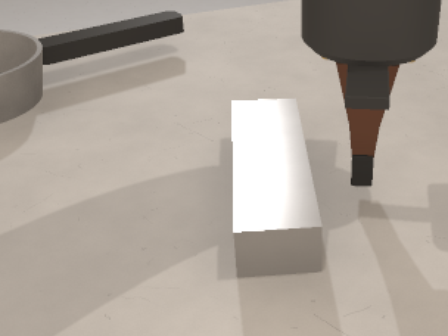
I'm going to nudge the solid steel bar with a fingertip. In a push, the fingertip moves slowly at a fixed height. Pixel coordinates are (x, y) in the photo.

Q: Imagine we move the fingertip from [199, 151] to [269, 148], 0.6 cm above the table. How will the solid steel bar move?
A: It slides, and turns clockwise by about 20° (seen from above).
